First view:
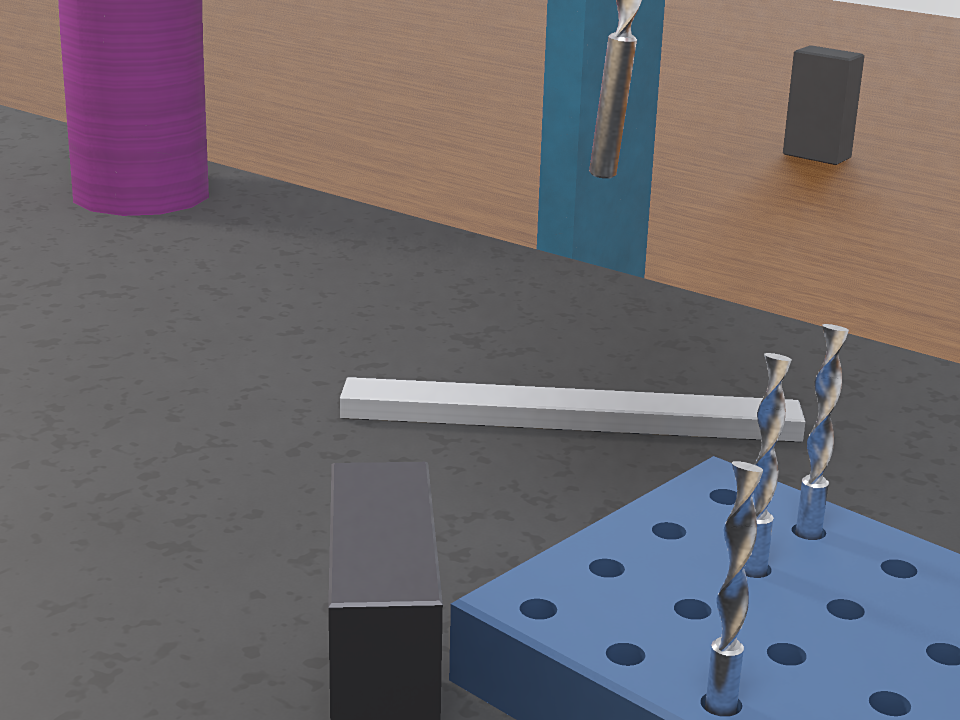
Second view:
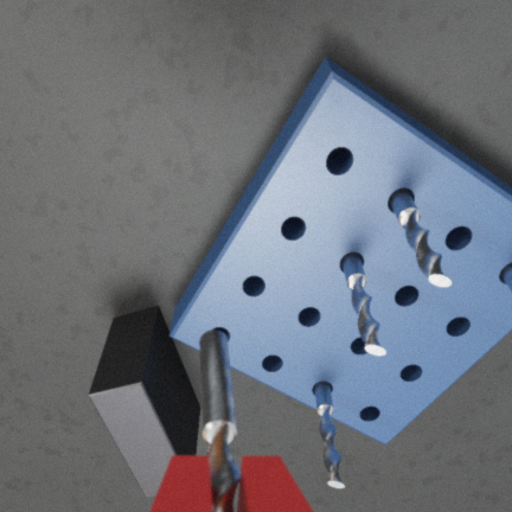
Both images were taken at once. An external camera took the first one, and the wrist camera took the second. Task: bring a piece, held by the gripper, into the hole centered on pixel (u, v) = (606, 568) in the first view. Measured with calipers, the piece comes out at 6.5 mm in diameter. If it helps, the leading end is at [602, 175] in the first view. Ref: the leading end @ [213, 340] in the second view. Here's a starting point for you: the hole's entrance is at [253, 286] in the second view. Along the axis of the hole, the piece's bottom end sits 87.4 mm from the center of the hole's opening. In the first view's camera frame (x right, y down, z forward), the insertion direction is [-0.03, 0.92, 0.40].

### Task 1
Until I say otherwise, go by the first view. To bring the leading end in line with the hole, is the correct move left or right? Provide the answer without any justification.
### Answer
Right
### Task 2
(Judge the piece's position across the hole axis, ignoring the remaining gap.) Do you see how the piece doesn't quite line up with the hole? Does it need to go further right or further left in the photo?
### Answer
It needs to go further right.
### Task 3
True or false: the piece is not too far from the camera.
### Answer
False
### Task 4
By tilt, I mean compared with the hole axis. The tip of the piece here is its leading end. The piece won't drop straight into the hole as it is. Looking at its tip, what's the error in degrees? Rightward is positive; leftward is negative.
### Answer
-5°
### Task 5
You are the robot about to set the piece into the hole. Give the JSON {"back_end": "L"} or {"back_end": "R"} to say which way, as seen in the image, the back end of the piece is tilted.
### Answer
{"back_end": "R"}
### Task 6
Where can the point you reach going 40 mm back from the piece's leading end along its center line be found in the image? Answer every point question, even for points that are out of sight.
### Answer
[627, 5]
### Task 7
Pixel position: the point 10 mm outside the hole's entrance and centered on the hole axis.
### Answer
[609, 531]
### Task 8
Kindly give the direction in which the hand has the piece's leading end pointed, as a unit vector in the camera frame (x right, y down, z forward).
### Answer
[-0.11, 0.91, 0.41]
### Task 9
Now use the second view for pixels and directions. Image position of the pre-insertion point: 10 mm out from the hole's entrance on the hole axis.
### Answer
[253, 299]
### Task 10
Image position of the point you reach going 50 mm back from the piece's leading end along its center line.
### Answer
[224, 501]
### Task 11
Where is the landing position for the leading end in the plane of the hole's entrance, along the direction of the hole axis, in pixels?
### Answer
[225, 198]
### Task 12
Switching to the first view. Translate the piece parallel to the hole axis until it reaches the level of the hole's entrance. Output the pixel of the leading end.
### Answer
[582, 499]
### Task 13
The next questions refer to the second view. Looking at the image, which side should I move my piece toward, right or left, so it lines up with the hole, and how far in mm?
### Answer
Right, 11.0 mm
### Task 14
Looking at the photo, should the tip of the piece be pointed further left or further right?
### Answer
It should be pointed further right.
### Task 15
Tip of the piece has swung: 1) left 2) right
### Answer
1
